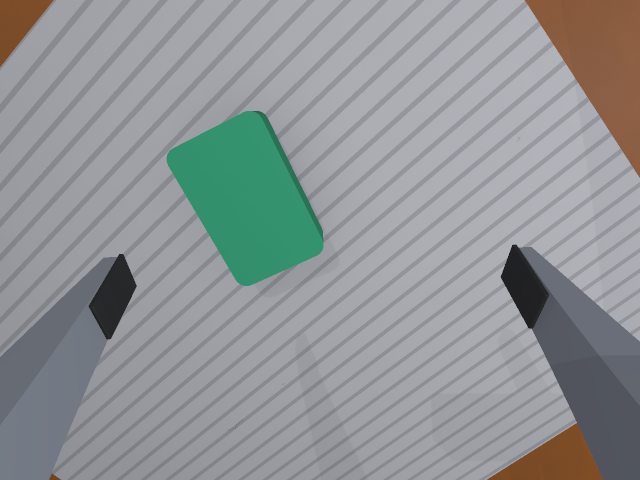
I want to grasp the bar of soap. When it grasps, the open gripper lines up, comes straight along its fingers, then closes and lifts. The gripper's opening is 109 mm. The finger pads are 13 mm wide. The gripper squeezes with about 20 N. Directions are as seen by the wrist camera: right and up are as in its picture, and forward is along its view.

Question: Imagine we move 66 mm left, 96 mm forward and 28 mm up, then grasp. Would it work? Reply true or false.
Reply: false

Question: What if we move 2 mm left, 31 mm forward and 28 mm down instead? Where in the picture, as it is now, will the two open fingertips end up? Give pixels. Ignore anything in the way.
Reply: (166, 340) and (461, 332)
